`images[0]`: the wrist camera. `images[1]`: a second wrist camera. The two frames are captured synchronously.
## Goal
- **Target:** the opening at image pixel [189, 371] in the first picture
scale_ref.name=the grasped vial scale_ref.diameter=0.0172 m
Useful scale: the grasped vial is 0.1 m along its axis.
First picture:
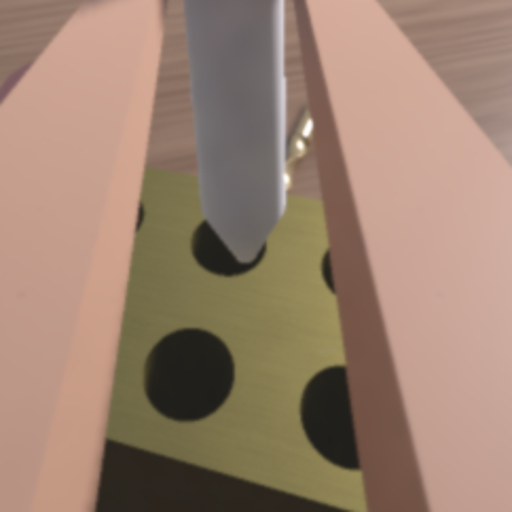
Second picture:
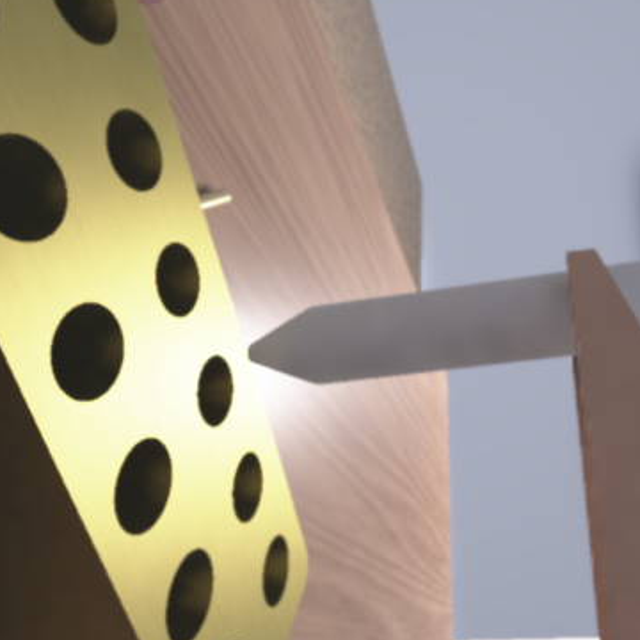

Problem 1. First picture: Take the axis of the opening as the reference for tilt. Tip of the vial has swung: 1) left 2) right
2
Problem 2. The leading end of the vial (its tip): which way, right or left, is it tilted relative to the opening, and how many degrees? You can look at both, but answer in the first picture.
Right, 3°
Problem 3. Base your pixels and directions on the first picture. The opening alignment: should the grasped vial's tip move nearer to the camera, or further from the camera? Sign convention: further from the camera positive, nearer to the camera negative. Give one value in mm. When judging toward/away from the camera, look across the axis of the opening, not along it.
-7
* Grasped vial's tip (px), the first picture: x=245, y=253
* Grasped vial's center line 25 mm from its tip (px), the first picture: x=241, y=166
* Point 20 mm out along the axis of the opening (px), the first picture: x=186, y=312
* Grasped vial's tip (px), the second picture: x=251, y=353
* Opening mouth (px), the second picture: x=90, y=351
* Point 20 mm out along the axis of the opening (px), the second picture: x=179, y=342
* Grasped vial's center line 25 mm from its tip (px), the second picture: x=357, y=339
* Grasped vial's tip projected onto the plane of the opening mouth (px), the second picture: x=137, y=364
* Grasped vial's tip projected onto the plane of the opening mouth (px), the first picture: x=244, y=337
